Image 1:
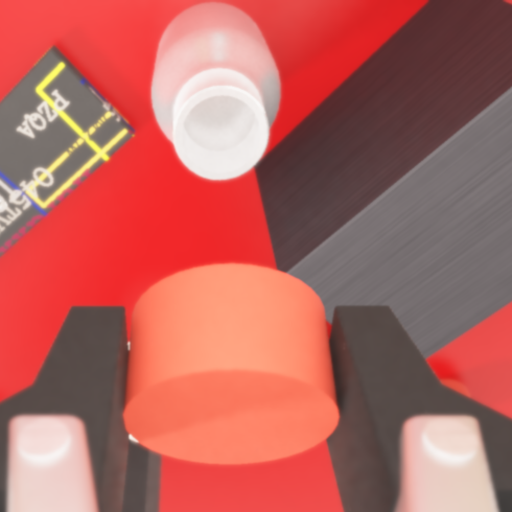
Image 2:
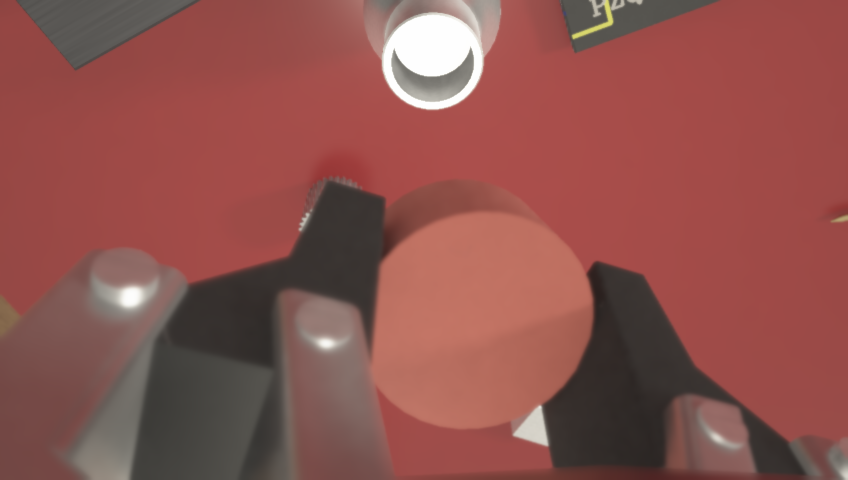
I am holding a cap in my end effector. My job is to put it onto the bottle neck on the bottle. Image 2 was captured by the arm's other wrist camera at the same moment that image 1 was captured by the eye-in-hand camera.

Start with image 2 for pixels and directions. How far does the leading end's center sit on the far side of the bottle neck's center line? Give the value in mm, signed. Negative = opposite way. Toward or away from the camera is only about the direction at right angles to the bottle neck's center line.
0
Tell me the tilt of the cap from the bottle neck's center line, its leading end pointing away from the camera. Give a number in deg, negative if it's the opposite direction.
18
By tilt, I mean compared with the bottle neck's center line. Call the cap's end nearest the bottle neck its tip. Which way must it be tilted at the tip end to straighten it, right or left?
right
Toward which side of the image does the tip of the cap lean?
Left
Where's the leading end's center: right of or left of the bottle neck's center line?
right
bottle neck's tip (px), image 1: (221, 135)
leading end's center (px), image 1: (227, 323)
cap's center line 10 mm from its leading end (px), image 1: (229, 388)
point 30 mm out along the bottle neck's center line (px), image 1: (227, 189)
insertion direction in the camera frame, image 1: [0.00, -0.57, 0.82]
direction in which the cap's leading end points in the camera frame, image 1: [0.02, -0.82, 0.58]
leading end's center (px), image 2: (455, 276)
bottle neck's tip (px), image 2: (432, 63)
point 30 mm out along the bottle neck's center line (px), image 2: (433, 129)
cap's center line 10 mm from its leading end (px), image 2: (469, 308)
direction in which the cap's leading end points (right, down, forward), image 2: [-0.12, -0.31, 0.94]
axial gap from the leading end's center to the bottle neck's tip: 72 mm
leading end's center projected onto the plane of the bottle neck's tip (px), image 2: (444, 61)
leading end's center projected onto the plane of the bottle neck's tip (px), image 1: (211, 141)
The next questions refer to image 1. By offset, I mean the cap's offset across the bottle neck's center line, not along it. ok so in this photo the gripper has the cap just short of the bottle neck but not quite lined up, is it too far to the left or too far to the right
too far to the left
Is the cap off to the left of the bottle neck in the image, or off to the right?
It's off to the left.
